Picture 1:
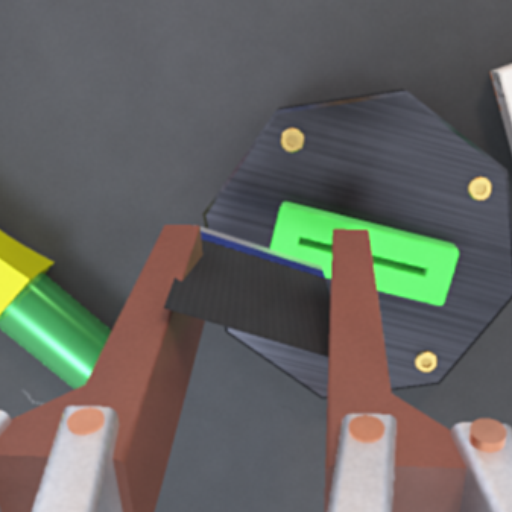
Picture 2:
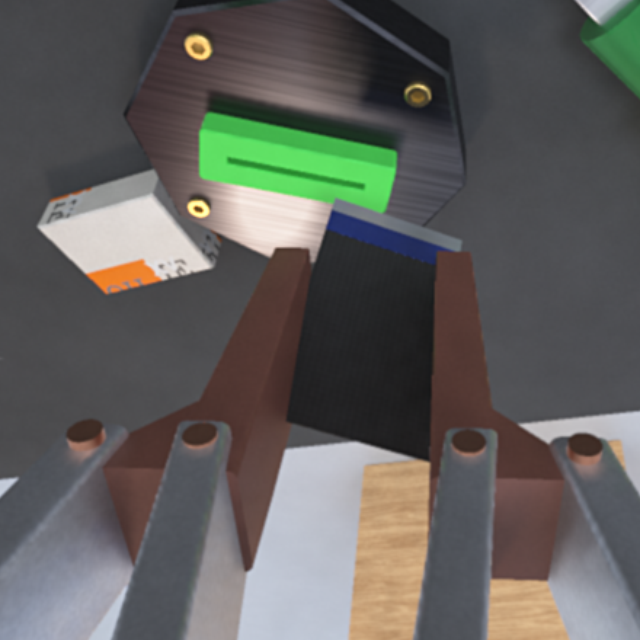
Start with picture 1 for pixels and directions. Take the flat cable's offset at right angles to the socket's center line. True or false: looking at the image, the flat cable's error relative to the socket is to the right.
False
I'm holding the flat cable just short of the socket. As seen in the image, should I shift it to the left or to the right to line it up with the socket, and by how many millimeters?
To the right, 23.6 mm
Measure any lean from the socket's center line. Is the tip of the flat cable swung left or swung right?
It's swung left.
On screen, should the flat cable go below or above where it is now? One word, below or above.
below
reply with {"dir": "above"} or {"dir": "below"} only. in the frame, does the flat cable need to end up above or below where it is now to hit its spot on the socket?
{"dir": "below"}
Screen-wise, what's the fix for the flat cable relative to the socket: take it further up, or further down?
Take it further down on the screen.
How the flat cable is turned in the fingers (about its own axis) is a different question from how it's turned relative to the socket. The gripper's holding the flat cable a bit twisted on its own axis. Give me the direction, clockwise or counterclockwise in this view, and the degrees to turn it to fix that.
Counterclockwise, 18°
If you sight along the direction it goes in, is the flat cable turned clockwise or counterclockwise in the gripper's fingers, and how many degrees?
Clockwise, 18 degrees
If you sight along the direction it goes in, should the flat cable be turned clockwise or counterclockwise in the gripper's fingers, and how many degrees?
Counterclockwise, 18 degrees
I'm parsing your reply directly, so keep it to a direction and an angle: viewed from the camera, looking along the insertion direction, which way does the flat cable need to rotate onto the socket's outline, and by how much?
counterclockwise 5°
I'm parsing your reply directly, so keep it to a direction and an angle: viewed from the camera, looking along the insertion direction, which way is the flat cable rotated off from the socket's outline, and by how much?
clockwise 5°
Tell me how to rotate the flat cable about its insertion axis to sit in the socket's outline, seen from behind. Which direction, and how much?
Counterclockwise, 5 degrees
